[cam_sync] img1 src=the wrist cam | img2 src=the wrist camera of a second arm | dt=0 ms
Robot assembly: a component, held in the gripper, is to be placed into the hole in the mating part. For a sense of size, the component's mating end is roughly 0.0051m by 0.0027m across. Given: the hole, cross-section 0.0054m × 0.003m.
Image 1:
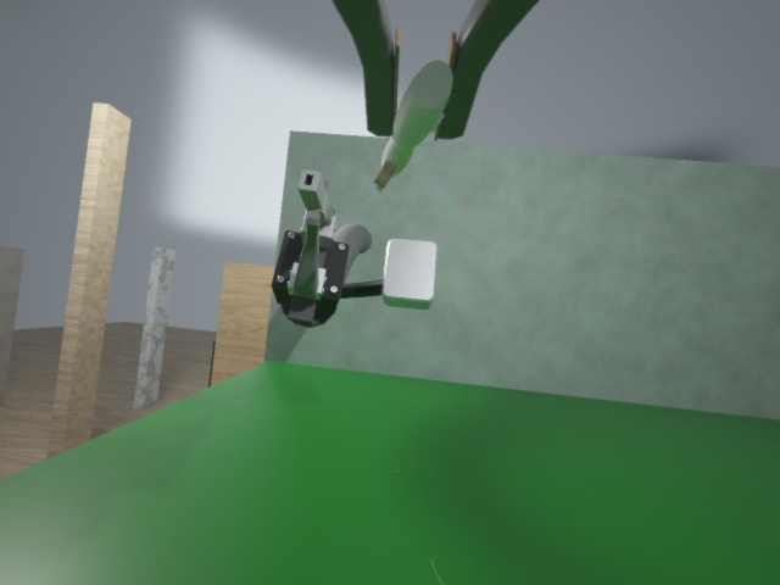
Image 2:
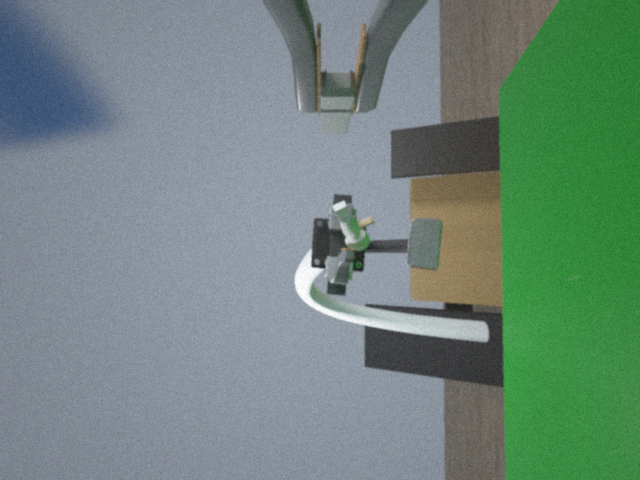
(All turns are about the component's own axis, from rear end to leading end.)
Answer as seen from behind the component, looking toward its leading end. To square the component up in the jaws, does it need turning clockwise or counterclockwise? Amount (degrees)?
28.1° counterclockwise
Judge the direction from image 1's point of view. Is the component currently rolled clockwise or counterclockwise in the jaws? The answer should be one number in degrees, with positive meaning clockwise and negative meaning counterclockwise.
28.1
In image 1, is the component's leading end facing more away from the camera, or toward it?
Away
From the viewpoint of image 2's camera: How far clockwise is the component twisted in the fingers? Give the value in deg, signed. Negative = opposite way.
-28.1
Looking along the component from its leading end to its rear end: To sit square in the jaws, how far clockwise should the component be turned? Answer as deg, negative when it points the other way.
28.1
